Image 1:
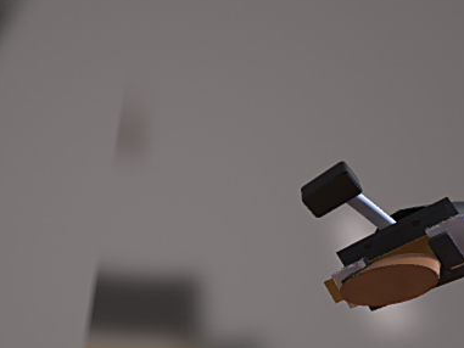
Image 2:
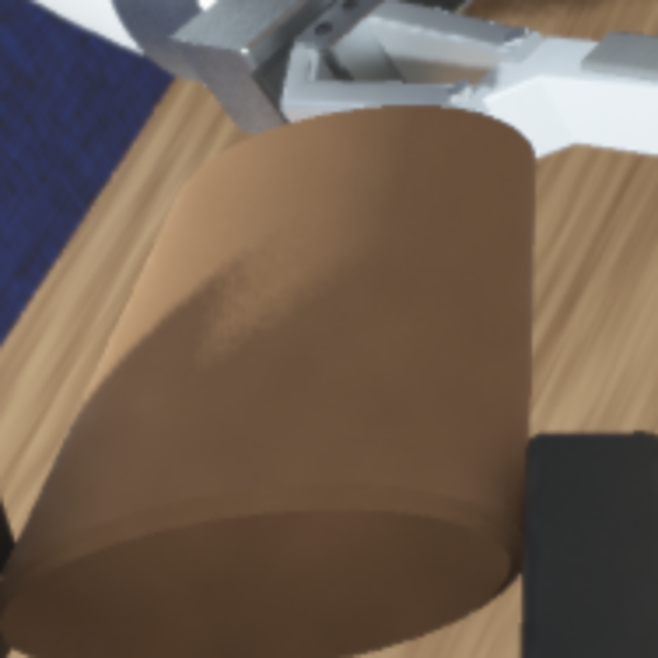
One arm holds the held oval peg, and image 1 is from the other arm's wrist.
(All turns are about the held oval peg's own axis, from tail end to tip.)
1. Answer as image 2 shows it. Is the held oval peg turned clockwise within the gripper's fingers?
no
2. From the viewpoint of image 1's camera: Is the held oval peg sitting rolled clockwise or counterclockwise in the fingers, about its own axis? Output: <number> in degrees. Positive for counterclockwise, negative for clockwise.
-12
